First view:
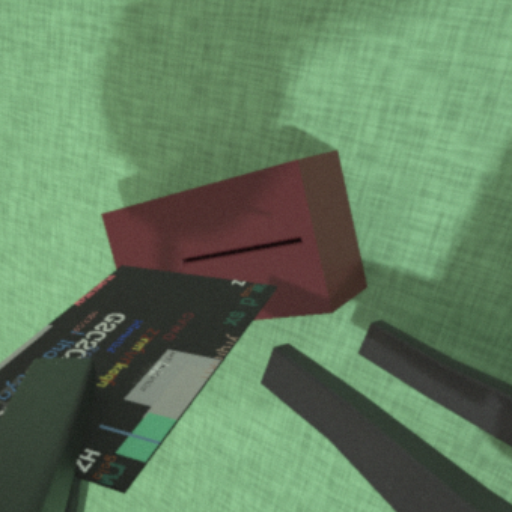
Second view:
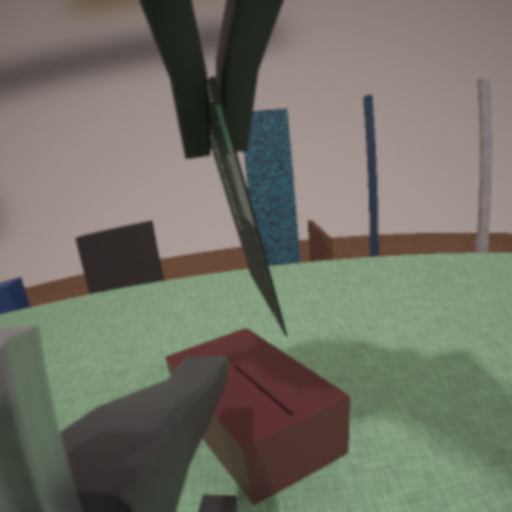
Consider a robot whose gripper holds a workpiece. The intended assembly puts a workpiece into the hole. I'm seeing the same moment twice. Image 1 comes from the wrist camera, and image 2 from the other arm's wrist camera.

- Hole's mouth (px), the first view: [236, 251]
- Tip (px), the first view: [194, 275]
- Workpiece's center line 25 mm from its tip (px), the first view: [156, 314]
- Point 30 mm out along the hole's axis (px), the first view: [192, 270]
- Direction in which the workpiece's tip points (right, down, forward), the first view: [0.47, -0.46, 0.75]
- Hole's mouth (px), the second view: [260, 387]
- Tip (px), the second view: [266, 301]
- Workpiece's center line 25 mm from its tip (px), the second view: [250, 245]
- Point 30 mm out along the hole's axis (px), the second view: [253, 330]
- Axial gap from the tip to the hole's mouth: 48 mm
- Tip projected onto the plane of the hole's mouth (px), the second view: [277, 399]
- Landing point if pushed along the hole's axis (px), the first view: [267, 244]
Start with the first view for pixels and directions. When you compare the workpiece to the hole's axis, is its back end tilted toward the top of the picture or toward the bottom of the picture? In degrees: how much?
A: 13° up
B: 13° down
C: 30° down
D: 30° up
B
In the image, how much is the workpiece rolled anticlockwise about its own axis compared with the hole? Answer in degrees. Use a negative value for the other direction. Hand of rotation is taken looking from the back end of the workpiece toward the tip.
-17
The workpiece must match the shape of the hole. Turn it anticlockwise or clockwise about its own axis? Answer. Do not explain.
Anticlockwise
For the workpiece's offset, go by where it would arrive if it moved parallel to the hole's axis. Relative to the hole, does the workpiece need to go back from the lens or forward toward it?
Back from the lens, 14 mm.
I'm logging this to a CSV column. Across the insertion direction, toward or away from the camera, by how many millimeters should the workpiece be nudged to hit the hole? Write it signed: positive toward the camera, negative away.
-14
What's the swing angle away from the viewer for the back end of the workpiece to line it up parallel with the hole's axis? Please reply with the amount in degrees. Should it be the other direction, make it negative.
2
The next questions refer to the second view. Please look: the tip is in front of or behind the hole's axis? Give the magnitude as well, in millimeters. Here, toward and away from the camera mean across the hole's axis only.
12 mm in front
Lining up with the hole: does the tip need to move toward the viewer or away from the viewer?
Away
